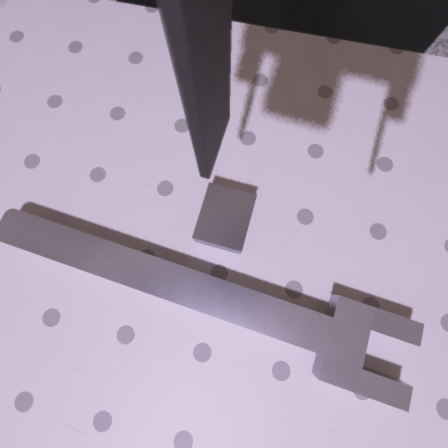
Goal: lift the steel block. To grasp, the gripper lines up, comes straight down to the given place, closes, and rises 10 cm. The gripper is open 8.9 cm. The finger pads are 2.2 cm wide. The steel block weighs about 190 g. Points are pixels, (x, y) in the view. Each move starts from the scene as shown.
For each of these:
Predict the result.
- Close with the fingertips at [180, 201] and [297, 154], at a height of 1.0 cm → A finger catches its edge, and pushes it aside.
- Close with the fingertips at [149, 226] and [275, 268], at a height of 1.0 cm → It's held firmly, and lifts cleanly.
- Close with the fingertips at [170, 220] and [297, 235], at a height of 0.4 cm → It's held firmly, and lifts cleanly.
